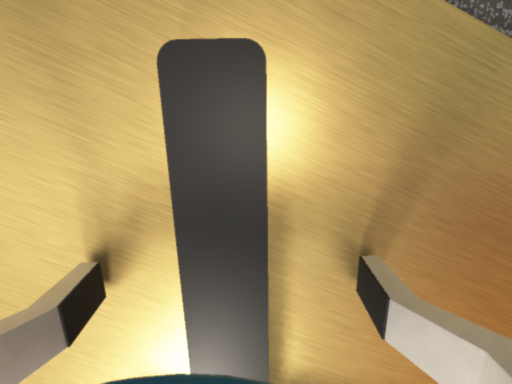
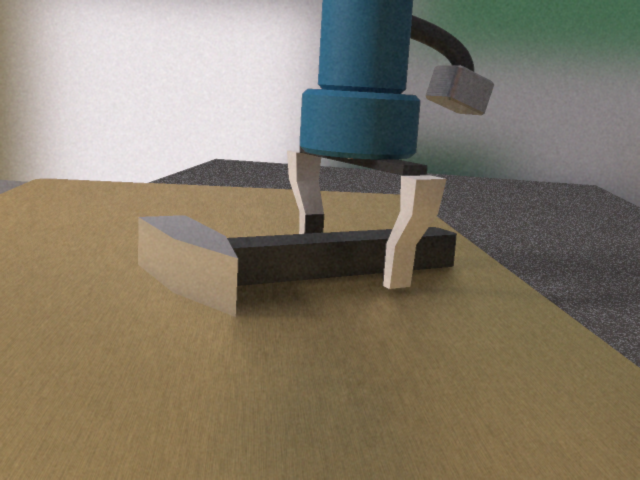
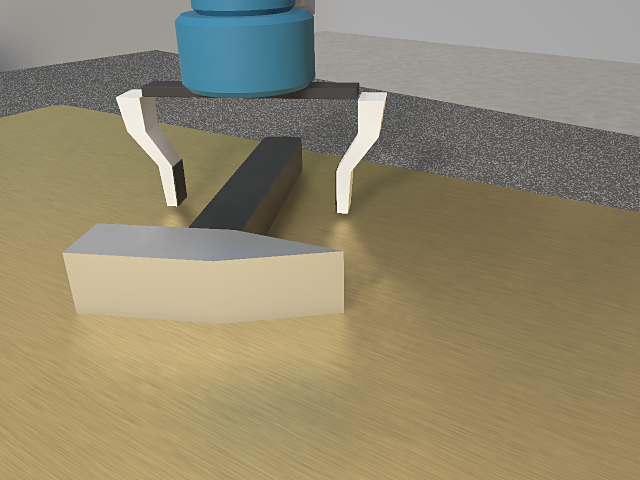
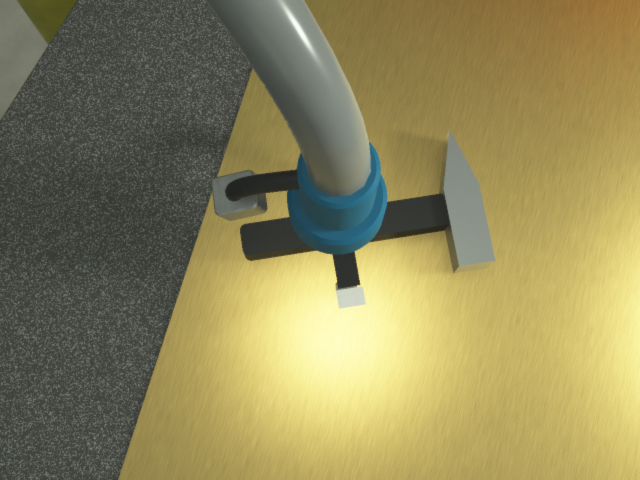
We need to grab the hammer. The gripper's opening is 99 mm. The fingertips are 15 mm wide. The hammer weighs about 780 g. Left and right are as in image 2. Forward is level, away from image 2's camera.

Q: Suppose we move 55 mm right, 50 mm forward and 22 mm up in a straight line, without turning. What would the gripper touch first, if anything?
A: Nothing
